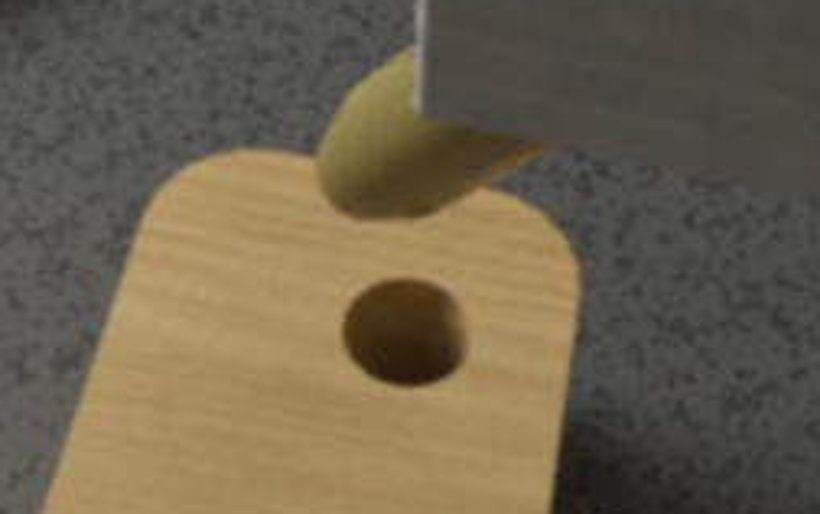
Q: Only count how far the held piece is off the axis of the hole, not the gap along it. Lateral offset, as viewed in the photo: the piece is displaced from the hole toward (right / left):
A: Left
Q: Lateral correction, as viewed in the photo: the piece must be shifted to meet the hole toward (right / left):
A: Right
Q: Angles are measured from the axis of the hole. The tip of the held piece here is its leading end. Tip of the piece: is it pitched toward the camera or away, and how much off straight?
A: Away, 16°
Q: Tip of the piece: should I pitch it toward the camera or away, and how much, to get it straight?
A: Toward, 16°
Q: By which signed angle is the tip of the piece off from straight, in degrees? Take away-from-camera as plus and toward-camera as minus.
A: +16°
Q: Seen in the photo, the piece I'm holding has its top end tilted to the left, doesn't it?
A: No
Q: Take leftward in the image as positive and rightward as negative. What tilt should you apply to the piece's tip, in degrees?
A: -27°
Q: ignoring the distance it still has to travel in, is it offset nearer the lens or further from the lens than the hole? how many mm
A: nearer the lens, 4.2 mm
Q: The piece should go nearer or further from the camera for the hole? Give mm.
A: Further, 4.2 mm.
